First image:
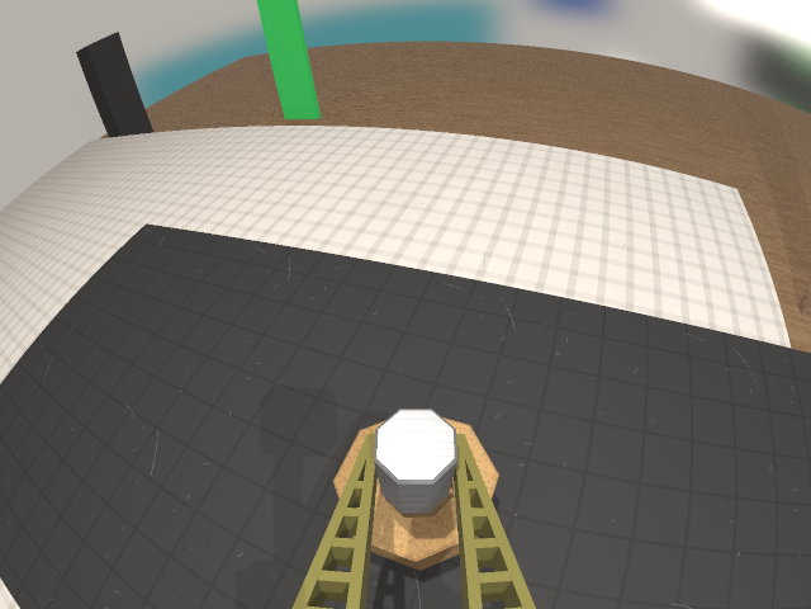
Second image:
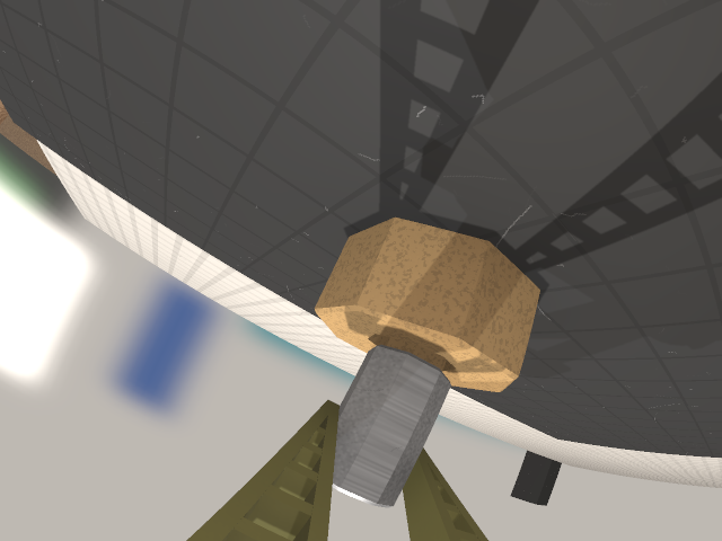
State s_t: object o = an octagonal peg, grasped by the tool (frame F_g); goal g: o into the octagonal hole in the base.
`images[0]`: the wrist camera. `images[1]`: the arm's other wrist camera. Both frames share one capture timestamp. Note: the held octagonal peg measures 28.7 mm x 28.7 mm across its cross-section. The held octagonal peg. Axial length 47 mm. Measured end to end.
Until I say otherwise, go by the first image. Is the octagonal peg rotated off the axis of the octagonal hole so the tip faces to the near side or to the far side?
far side
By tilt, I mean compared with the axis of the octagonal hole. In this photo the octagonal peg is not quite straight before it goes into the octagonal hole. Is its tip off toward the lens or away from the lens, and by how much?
Away from the lens, 3°
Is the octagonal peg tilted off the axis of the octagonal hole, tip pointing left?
yes
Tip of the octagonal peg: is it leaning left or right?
Left.
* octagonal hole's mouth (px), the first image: (418, 485)
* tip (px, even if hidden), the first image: (415, 483)
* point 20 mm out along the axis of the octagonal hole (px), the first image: (415, 469)
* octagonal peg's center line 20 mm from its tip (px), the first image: (415, 468)
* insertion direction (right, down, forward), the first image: [0.10, 0.70, 0.71]
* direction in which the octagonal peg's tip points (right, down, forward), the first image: [0.03, 0.67, 0.74]
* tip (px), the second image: (410, 364)
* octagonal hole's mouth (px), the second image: (411, 354)
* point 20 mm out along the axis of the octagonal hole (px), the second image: (389, 408)
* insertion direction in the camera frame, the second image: [0.39, -0.85, 0.36]
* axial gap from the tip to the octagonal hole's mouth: 4 mm
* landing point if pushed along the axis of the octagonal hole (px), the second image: (414, 355)
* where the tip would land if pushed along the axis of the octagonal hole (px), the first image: (416, 485)
